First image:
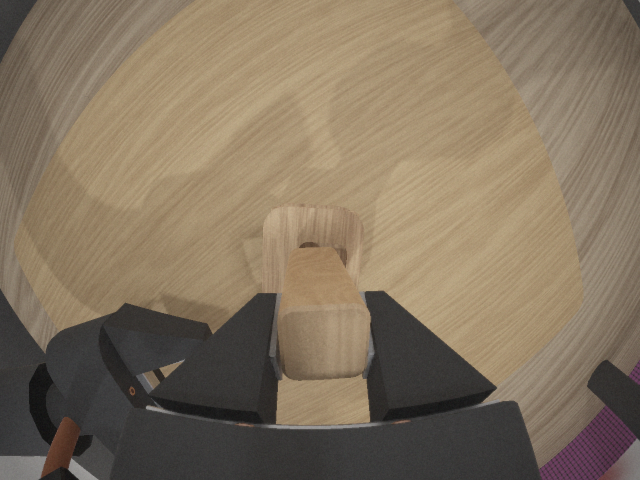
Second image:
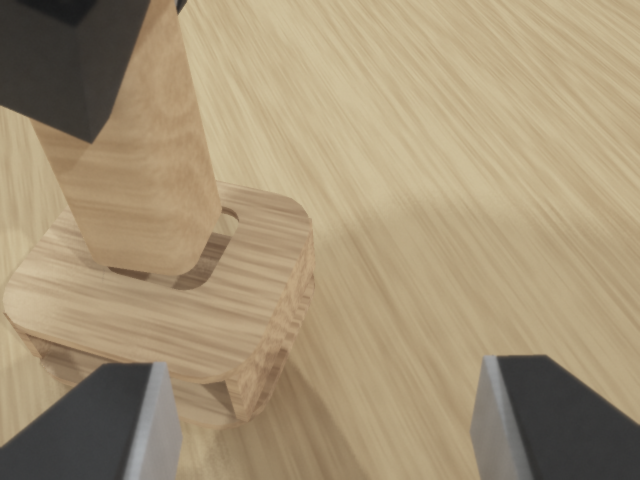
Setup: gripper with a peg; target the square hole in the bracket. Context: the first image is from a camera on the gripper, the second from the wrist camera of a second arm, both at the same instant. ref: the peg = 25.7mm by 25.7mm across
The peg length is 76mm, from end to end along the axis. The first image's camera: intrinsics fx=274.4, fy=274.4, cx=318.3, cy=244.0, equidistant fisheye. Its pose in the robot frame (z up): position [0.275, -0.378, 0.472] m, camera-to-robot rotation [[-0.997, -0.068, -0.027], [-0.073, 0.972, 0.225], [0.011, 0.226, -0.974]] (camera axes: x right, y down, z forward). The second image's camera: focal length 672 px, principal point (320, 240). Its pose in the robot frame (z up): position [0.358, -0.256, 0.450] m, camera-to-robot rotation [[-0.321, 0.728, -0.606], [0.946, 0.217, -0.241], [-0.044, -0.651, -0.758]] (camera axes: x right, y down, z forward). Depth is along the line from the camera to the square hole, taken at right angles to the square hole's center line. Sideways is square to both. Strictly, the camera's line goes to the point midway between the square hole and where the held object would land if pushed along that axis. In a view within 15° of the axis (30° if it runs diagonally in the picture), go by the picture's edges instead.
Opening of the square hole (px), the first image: (321, 266)
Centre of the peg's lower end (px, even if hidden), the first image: (313, 270)
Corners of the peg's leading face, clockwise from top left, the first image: (291, 249), (335, 248), (335, 289), (293, 291)
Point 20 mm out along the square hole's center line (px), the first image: (322, 279)
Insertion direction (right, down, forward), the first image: [-0.01, -0.23, 0.97]
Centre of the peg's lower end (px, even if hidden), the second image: (159, 233)
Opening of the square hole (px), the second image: (173, 239)
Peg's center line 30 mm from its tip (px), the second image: (125, 131)
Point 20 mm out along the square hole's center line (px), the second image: (155, 181)
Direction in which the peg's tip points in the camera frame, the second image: [0.06, 0.69, 0.72]
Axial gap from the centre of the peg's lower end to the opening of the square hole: 6.9 mm
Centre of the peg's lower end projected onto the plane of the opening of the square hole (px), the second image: (165, 252)
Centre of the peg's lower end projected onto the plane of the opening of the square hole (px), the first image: (313, 266)
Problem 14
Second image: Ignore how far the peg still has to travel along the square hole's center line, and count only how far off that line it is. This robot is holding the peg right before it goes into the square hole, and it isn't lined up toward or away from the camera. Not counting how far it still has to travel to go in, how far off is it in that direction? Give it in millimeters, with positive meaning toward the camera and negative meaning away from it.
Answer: +3.3 mm
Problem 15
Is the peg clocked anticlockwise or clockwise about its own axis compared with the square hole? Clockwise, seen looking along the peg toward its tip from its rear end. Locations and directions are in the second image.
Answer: Anticlockwise
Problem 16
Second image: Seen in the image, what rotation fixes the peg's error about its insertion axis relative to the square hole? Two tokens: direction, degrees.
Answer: clockwise 5
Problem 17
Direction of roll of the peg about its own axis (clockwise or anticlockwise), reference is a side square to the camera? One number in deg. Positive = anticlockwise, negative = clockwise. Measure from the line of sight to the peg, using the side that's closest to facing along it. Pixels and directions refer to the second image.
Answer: -36
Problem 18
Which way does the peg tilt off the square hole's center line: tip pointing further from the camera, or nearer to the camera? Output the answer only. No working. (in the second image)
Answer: Nearer
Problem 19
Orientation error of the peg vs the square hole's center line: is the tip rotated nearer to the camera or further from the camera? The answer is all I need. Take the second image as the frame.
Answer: Nearer
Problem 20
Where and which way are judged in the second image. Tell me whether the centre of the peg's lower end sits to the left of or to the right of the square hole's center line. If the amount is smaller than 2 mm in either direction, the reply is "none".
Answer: Left
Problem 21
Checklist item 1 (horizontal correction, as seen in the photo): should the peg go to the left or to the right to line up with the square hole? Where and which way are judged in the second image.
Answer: Right
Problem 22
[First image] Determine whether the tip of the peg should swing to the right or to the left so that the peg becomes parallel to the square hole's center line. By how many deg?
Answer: Right, 3°
